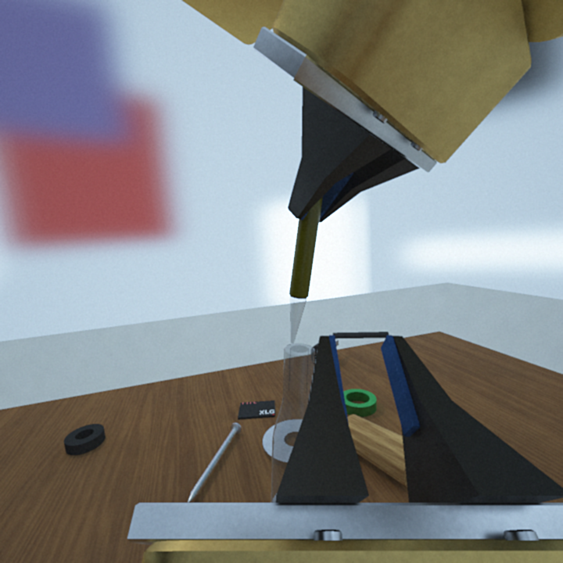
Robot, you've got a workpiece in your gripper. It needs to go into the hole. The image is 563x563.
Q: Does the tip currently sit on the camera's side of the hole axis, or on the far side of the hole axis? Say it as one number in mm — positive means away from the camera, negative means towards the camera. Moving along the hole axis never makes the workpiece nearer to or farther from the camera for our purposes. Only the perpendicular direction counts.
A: 3
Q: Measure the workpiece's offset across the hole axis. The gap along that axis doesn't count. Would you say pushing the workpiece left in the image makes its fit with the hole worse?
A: Yes
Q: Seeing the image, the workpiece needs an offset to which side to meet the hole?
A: The right
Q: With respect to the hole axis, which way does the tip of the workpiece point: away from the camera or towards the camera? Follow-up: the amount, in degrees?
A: 2° towards
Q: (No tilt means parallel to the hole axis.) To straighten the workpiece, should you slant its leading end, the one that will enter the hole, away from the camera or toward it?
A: away
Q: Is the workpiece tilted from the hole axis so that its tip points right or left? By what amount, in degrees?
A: 6° left
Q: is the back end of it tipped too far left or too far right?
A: right
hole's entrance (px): (299, 348)
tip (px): (292, 342)
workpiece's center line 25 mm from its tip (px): (298, 293)
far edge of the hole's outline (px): (299, 345)
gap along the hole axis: 2 mm
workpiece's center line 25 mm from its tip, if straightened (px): (293, 293)
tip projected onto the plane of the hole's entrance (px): (292, 346)
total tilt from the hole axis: 6°
